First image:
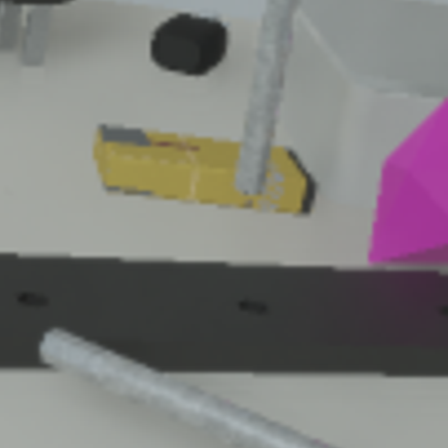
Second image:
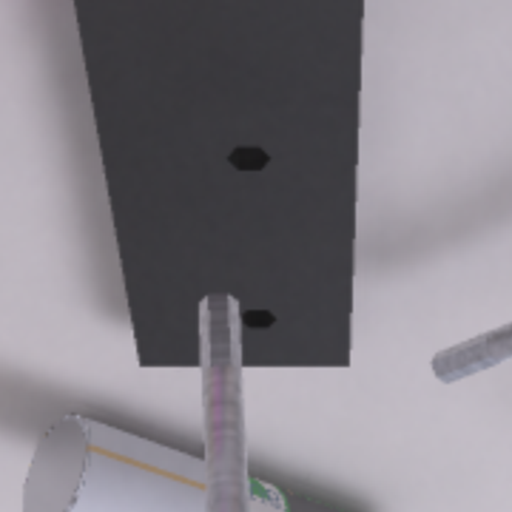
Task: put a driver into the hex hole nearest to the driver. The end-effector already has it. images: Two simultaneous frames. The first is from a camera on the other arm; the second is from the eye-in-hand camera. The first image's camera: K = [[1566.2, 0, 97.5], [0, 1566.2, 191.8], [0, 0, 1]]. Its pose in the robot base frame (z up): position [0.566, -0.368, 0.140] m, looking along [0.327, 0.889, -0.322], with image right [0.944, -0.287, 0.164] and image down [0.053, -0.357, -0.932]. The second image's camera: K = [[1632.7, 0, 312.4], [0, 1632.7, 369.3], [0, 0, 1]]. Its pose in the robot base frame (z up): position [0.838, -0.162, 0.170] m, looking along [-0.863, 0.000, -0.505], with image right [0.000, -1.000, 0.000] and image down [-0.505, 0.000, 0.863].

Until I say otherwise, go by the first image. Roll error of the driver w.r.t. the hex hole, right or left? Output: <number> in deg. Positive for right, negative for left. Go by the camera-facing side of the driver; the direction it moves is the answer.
0
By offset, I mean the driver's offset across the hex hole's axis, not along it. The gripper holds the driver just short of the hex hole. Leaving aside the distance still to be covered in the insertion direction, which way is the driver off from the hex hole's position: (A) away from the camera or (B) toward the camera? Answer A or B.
A
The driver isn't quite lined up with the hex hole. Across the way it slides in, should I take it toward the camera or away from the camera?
toward
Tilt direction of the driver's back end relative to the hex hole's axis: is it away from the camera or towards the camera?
Towards
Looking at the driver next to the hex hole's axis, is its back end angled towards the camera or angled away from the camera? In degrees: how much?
Towards, 5 degrees
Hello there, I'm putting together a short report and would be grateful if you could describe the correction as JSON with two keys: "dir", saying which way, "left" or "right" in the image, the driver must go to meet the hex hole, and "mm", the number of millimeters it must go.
{"dir": "right", "mm": 4.7}
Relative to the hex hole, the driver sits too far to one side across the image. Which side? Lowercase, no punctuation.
left
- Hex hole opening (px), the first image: (253,306)
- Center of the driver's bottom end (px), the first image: (248,190)
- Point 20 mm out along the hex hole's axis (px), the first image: (278,193)
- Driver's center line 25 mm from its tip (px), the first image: (275,43)
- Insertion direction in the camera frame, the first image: [-0.16, 0.93, 0.32]
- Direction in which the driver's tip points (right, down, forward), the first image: [-0.13, 0.91, 0.40]
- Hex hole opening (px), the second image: (249,158)
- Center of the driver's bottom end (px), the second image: (218,301)
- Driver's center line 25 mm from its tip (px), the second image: (227,490)
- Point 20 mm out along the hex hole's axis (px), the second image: (245,292)
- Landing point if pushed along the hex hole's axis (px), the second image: (223,175)
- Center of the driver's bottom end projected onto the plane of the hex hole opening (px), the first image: (225,297)
